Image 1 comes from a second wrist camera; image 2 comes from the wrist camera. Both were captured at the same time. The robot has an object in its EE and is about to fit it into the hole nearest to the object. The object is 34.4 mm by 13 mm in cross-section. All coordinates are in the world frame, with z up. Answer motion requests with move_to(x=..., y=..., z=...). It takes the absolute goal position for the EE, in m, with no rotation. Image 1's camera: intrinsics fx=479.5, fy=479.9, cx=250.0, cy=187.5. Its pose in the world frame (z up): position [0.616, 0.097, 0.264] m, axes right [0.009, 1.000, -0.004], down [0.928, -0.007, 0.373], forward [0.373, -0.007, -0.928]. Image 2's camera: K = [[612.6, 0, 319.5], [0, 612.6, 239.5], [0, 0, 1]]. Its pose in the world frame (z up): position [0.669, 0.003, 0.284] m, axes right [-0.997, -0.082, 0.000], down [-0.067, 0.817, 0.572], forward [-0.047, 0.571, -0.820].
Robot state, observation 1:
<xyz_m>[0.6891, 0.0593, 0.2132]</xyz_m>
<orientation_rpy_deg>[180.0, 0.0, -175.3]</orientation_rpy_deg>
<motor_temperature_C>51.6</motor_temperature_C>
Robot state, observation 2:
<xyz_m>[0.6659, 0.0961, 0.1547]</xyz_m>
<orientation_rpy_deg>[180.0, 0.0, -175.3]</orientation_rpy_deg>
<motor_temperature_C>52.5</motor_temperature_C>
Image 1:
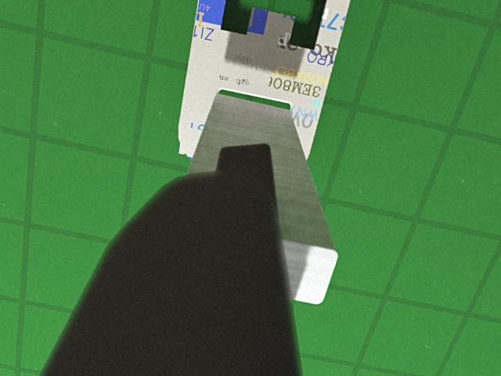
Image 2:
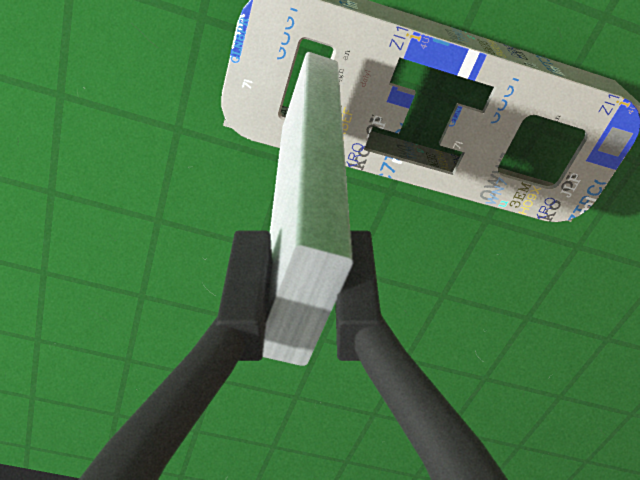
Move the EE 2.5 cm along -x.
move_to(x=0.6409, y=0.0961, z=0.1547)
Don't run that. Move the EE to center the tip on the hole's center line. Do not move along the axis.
move_to(x=0.6674, y=0.0971, z=0.1547)
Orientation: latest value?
[180.0, 0.0, -175.3]
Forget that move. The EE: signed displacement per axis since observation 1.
[-0.0232, 0.0368, -0.0585]
